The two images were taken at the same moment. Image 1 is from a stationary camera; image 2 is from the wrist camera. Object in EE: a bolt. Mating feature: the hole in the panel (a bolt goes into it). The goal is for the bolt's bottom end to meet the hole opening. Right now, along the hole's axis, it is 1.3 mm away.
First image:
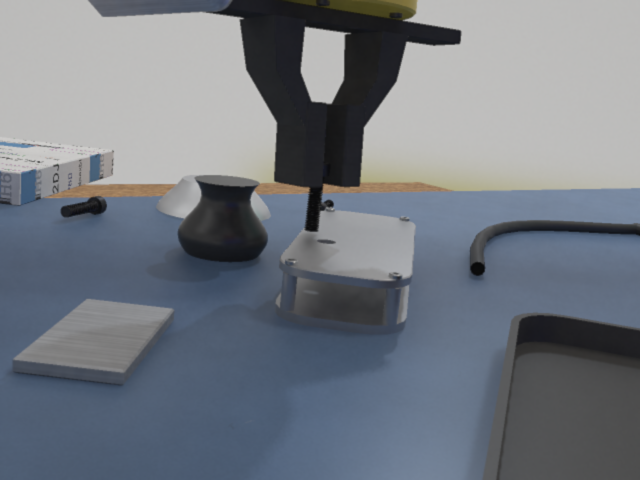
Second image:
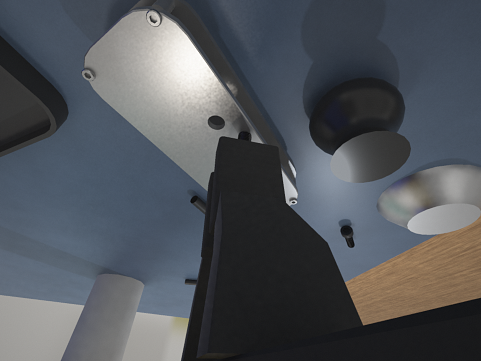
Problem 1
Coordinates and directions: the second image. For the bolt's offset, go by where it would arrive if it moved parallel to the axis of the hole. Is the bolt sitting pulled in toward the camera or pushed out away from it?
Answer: Pushed out away from the camera, 3.4 mm.
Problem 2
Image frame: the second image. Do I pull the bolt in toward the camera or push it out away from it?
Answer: Pull it in toward the camera, 3.4 mm.
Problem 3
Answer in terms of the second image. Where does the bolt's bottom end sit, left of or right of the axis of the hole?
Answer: right
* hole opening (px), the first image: (326, 241)
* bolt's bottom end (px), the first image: (311, 230)
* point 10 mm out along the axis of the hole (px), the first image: (329, 216)
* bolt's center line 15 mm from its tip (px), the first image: (315, 193)
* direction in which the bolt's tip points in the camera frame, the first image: [-0.11, 0.96, 0.24]
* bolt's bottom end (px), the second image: (245, 135)
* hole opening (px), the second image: (216, 122)
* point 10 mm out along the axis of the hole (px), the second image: (212, 138)
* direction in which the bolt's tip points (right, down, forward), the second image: [0.09, -0.76, 0.64]
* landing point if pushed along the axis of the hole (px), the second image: (245, 133)
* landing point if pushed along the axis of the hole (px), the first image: (310, 233)
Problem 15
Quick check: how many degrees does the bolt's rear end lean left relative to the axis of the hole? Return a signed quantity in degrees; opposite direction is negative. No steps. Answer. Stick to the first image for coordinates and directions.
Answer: -0.8
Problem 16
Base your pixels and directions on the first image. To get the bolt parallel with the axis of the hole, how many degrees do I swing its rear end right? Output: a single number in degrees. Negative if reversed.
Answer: -0.8
